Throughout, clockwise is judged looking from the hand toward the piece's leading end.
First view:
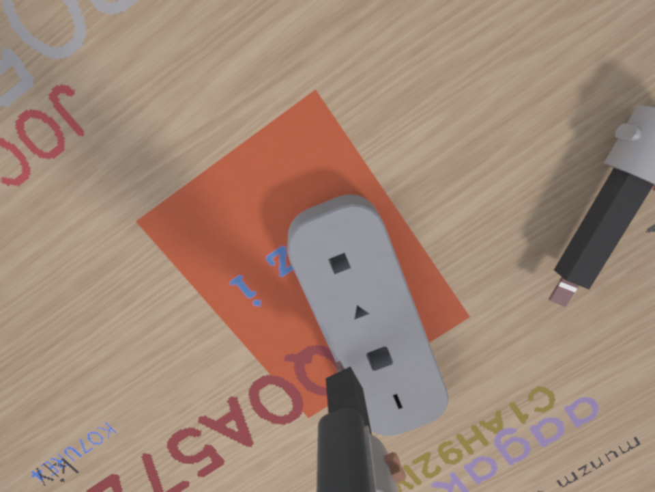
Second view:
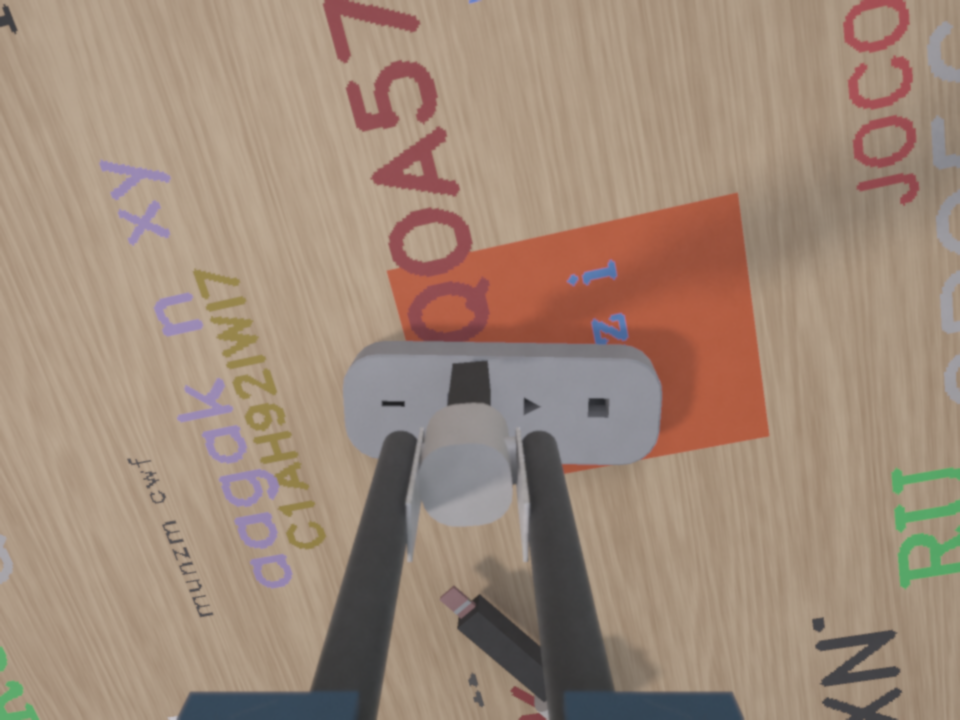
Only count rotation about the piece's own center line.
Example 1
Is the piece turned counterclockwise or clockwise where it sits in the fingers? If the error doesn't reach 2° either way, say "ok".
counterclockwise
